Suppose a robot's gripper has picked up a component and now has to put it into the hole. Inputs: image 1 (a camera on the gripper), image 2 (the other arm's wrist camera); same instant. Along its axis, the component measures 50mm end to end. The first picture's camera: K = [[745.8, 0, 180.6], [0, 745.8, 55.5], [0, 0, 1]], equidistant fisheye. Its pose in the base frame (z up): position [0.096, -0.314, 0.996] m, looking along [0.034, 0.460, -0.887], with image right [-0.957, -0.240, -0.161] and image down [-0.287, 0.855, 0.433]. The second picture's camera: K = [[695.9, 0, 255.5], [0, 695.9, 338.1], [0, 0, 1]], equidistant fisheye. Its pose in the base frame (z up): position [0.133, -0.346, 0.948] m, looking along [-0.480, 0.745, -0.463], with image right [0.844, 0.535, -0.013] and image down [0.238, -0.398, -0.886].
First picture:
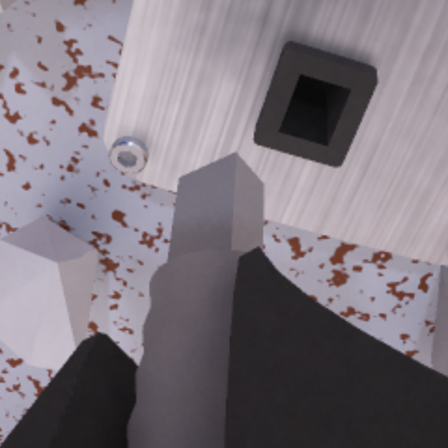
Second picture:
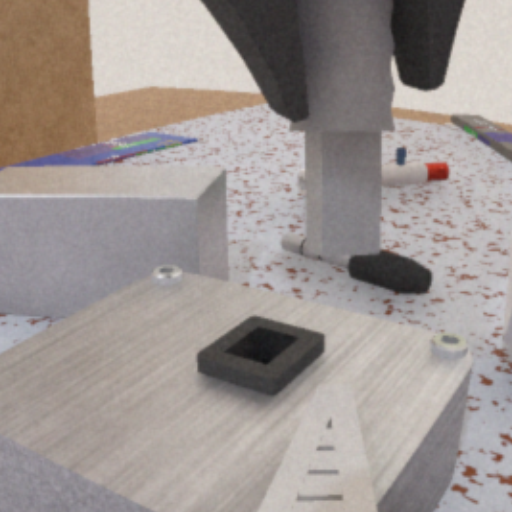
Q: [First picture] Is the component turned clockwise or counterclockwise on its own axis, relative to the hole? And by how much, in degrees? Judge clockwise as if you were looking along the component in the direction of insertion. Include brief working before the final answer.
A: Across its tip, its midline runs from [194, 190] to [249, 166]
Matched to the hole, that would run from [213, 200] to [230, 156]
So it's rolled about 41° clockwise
=> clockwise, 41°
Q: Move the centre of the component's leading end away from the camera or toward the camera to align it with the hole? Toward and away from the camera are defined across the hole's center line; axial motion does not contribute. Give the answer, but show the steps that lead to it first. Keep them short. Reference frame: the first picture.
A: The first picture: tip at [221, 179], hole at [314, 111]
The second picture: tip at [342, 251], hole at [262, 344]
Let g be the gap along the axis, d the offset away from the first picture's camera, and s the offset to the right in the first picture
s ≈ -12.8 mm
In the first picture it looks 9.8 mm out along the axis: 0.5 g + 0.86 d + 0.09 s = 9.8
In the second picture it looks 14.6 mm out along the axis: 0.88 g + 0.44 d + 0.16 s = 14.6
Solving: g = 17.7 mm, d = 2.4 mm
=> toward
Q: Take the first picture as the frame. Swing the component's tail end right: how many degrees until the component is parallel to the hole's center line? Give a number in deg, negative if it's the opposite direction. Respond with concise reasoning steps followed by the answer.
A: Tip at [221, 179]
30 mm back along its center line: [206, 360]
If it were straight, that would be at [189, 332]
The difference has a component of 18.8 px right
At about 8.87 px/mm, that's 18.8 / 8.87 = 2.1 mm
Its tail end leans asin(2.1 / 30) = 4° that way, so its tip points left
=> -4
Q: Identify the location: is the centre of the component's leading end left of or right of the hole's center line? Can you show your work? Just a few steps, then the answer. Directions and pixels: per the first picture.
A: Tip at [221, 179], hole at [314, 111]
Gap along the axis ≈ 17.5 mm
Pushed straight in, it lands at [234, 117]
Its miss has a component of 79.4 px left
Scale that way ≈ 6.2 px/mm
Offset = 79.4 / 6.2 = 12.8 mm
=> left
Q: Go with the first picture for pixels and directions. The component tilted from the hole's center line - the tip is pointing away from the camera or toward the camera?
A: toward
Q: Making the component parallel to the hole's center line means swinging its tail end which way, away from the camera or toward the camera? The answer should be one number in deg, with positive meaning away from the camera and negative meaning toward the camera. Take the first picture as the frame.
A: -9
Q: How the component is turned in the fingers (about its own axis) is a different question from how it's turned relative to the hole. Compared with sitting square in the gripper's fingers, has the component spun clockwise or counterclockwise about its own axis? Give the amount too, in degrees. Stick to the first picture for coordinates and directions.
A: counterclockwise, 2°
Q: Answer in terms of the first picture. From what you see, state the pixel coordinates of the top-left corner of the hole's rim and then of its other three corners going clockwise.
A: [300, 73], [351, 89], [327, 146], [278, 132]
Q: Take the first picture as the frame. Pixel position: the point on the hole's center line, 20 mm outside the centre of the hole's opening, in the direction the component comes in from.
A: [313, 183]
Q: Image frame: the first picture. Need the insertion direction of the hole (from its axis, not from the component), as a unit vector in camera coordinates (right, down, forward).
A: [0.16, -0.43, 0.89]
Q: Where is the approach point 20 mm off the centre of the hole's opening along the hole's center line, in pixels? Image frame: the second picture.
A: [261, 233]
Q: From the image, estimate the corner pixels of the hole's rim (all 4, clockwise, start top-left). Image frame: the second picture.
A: [223, 351], [258, 326], [300, 337], [266, 365]
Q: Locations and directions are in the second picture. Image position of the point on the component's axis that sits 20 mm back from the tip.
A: [342, 125]
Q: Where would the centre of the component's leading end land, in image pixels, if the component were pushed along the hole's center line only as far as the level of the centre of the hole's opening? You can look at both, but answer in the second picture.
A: [338, 349]
